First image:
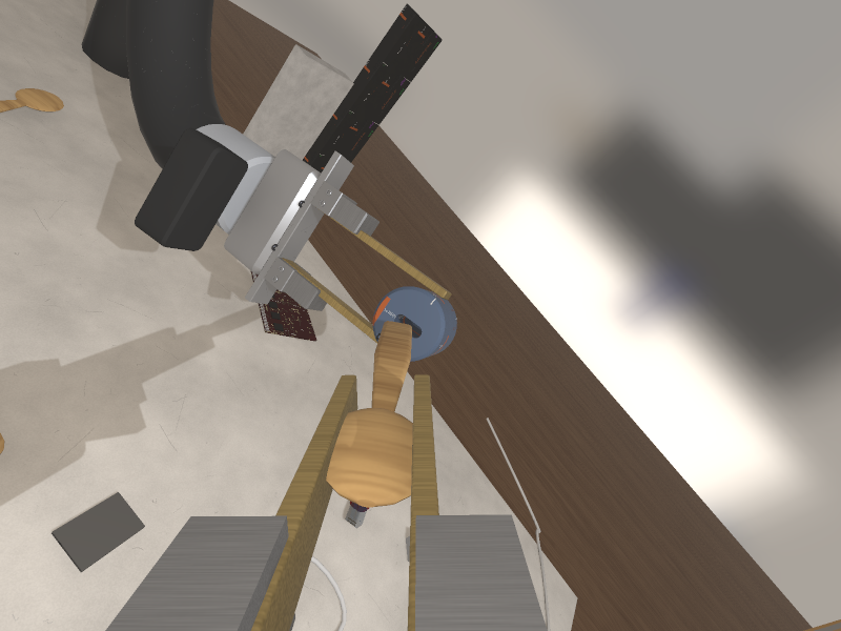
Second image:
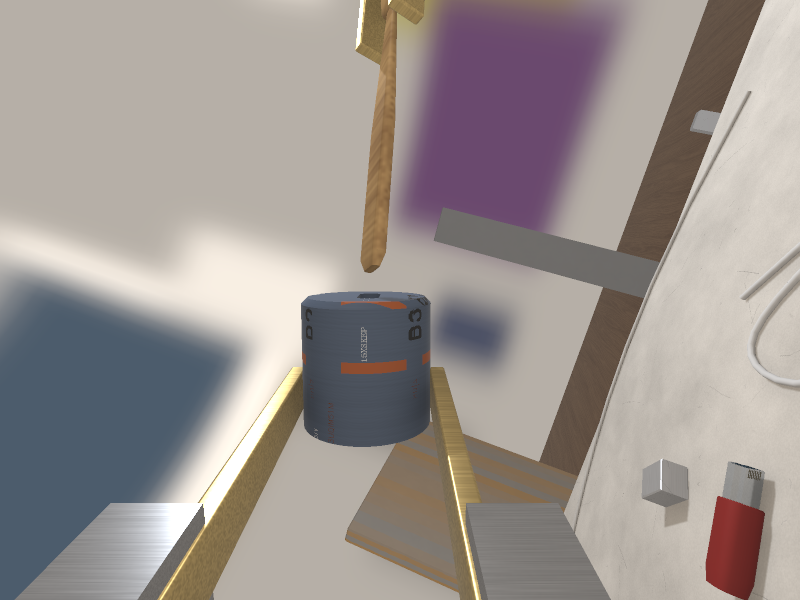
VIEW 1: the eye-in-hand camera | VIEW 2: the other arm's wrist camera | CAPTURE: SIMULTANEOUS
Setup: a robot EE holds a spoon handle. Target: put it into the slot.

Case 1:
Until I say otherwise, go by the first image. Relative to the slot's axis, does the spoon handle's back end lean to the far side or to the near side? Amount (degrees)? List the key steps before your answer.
Leading end at [398, 325]
50 mm back along its center line: [392, 356]
If it were straight, that would be at [362, 326]
The difference has a component of 27.1 px to the near side
At about 2.33 px/mm, that's 27.1 / 2.33 = 11.6 mm
Its back end leans asin(11.6 / 50) = 13° that way, so its leading end points to the far side
=> near side, 13 deg
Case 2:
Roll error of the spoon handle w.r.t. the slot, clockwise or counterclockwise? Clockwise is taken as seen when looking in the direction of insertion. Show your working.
Across its leading end, its midline runs from [389, 323] to [406, 326]
Matched to the slot, that would run from [391, 320] to [405, 329]
So it's rolled about 23° counterclockwise
=> counterclockwise
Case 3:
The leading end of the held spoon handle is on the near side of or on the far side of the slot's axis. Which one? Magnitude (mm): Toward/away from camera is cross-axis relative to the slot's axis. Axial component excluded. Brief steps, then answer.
The first image: leading end at [398, 325], slot at [408, 326]
The second image: leading end at [371, 269], slot at [369, 295]
Let g be the gap along the axis, d the offset away from the first image's camera, and s the offset downward in the first image
s ≈ -0.7 mm
In the first image it looks 5.0 mm out along the axis: 0.27 g + 0.96 d + 0.01 s = 5.0
In the second image it looks 8.3 mm out along the axis: 1.0 g - 0.08 d + 0.05 s = 8.3
Solving: g = 8.6 mm, d = 2.8 mm
=> far side, 2.8 mm
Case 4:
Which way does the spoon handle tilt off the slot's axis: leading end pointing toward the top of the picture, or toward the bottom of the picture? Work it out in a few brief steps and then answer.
Leading end at [398, 325]
50 mm back along its center line: [392, 356]
If it were straight, that would be at [362, 326]
The difference has a component of 31.0 px toward the bottom of the picture
At about 2.46 px/mm, that's 31.0 / 2.46 = 12.6 mm
Its back end leans asin(12.6 / 50) = 15° that way, so its leading end points toward the top of the picture
=> up
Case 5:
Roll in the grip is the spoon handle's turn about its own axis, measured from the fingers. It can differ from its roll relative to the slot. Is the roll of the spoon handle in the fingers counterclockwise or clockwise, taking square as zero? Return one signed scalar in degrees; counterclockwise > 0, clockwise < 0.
-11
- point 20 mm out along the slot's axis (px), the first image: [396, 326]
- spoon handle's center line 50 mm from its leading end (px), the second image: [382, 129]
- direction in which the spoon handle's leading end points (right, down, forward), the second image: [-0.06, 0.97, -0.24]
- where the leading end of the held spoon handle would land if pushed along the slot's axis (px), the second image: [371, 296]
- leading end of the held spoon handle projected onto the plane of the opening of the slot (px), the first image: [403, 324]
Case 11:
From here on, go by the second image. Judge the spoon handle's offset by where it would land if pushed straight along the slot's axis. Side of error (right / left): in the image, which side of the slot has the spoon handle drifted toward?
Right
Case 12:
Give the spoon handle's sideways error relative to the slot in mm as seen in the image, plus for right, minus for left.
+0.9 mm
